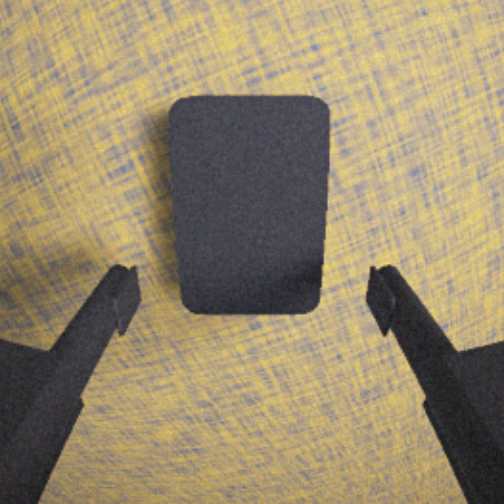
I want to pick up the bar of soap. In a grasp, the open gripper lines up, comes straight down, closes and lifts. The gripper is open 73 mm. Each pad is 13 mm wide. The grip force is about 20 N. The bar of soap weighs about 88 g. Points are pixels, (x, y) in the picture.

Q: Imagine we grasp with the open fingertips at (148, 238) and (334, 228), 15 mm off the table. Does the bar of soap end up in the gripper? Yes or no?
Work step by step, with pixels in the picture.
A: Way in: clear.
The fingers overlap it by 10 mm from their tips.
Width at the pads: 54 mm
Once gripped, the pads press on it head-on.
Weight: about 88 g
Center of mass: (250, 206), 10 mm horizontally from the middle of where it's gripped
The pads can hold that.
Answer: Yes
